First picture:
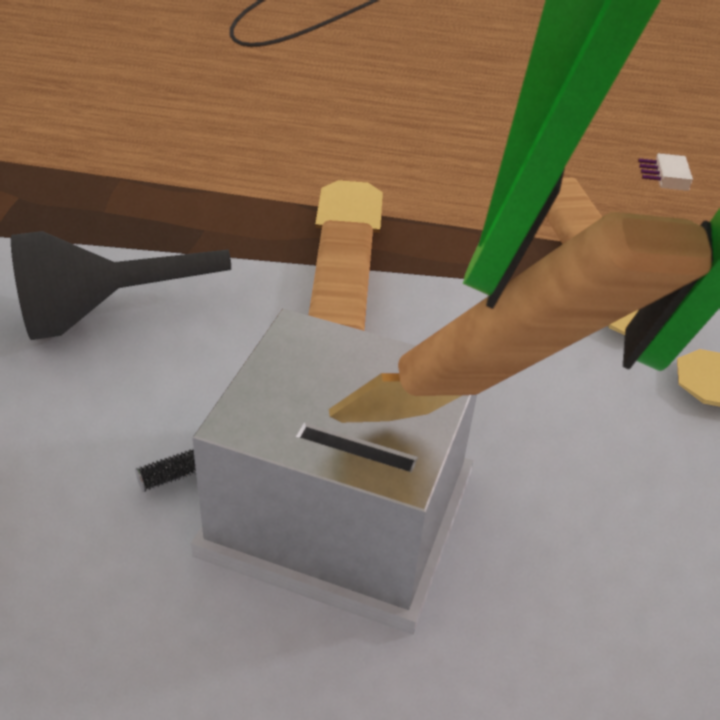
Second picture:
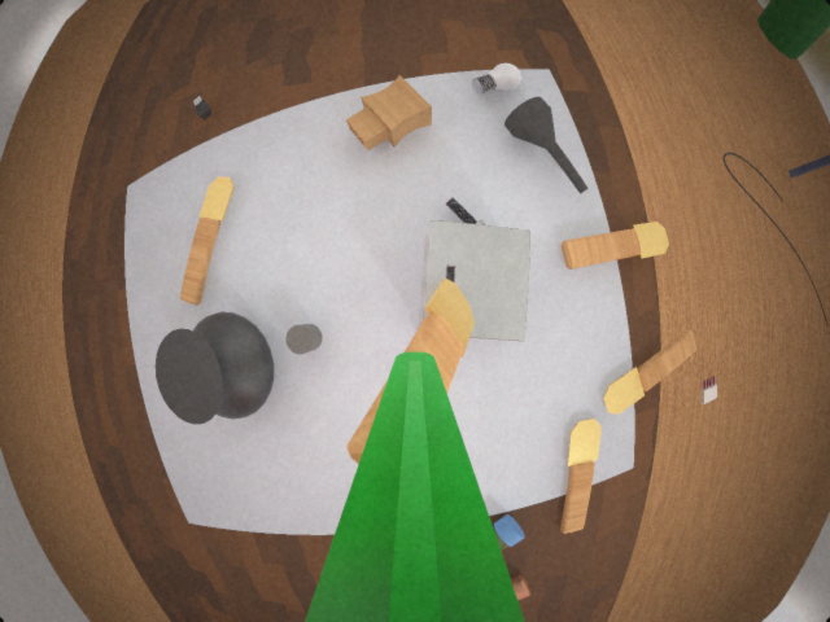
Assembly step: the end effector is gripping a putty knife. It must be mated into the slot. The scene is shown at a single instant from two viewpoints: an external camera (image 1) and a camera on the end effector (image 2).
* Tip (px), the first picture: (365, 420)
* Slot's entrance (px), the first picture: (356, 446)
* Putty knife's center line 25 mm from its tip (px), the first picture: (412, 391)
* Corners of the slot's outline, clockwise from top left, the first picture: (305, 424), (415, 458), (410, 470), (299, 435)
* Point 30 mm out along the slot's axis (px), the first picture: (363, 356)
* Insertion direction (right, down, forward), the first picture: [-0.05, 0.74, 0.67]
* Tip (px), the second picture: (462, 294)
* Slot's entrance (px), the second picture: (449, 294)
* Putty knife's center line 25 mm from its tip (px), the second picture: (450, 319)
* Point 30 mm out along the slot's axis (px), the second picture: (454, 290)
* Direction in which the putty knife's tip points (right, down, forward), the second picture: [0.32, -0.48, 0.82]
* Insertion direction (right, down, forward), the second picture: [0.03, 0.00, 1.00]
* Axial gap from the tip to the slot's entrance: 3.2 mm
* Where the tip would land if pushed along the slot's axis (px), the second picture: (461, 294)
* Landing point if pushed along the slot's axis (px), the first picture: (364, 429)
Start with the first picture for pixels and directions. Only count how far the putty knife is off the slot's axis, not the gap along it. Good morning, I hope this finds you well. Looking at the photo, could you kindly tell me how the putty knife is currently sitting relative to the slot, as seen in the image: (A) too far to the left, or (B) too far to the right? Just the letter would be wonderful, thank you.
B
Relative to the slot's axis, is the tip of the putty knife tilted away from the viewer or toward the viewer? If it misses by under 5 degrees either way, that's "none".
Away
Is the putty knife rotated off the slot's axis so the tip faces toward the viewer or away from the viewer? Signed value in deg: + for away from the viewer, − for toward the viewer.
25
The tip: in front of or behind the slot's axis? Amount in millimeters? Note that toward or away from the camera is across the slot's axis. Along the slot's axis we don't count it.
6.1 mm behind
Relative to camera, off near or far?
Far
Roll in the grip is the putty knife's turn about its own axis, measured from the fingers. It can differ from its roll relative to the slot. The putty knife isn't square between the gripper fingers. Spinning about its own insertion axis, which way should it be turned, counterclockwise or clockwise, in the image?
clockwise
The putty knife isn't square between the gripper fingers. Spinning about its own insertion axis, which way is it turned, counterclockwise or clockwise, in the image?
counterclockwise
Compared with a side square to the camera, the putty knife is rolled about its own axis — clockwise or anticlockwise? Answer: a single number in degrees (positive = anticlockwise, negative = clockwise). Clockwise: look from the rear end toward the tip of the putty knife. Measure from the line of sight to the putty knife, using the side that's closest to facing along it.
-26
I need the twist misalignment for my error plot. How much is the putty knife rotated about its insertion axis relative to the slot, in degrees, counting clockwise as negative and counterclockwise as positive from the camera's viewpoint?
35°
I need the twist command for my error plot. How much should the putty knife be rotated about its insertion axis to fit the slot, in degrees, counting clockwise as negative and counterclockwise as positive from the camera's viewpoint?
-35°
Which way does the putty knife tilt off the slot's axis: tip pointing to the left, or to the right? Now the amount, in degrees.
24 degrees left
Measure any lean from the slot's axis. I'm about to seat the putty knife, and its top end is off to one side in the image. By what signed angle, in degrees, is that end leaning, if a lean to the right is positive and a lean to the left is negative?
24°
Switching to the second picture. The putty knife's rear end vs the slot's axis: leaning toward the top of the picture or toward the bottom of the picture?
Down
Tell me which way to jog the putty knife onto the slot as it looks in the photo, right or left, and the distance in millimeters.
Left, 6.3 millimeters
